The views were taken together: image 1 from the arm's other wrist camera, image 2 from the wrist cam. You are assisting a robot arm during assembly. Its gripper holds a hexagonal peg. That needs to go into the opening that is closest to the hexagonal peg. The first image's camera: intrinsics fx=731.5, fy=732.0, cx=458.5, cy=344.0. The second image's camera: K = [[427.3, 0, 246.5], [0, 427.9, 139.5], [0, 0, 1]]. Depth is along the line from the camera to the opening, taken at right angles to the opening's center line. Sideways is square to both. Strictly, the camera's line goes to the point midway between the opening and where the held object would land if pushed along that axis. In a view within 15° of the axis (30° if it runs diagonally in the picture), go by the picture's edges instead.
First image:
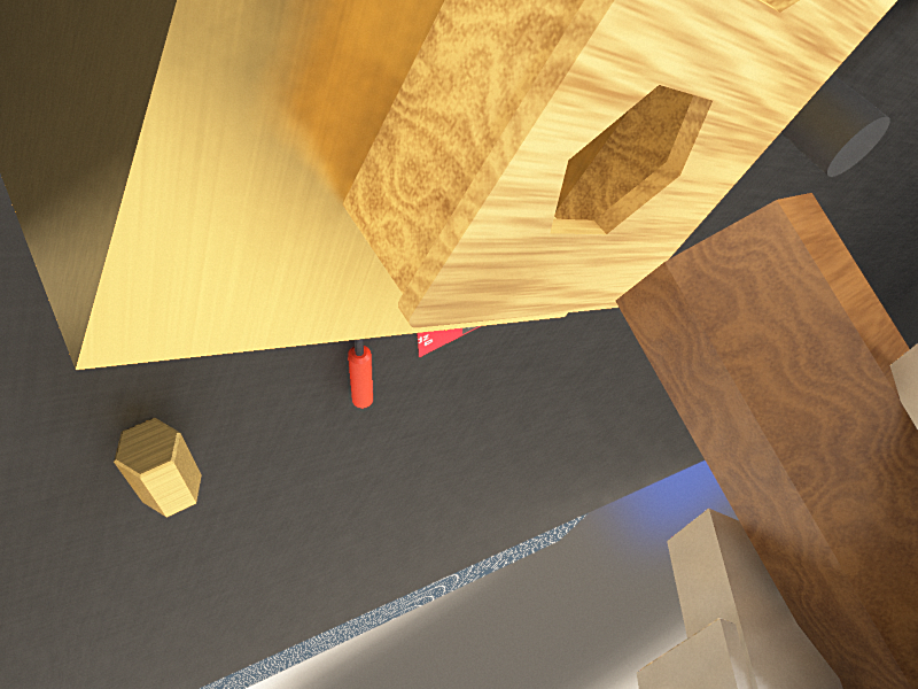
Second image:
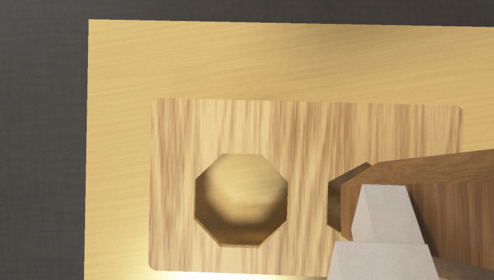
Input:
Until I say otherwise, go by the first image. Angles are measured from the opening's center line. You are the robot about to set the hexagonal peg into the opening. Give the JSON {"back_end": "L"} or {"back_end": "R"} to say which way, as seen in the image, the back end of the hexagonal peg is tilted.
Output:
{"back_end": "L"}
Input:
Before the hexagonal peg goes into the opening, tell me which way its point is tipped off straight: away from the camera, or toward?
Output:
Toward
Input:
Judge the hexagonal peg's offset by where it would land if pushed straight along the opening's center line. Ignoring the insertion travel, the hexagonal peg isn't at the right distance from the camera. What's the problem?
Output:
It's too far from the camera.
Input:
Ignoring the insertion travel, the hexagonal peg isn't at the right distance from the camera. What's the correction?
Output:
Bring it closer to the camera.
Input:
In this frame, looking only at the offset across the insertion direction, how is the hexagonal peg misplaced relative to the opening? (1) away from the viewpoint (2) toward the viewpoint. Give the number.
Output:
1
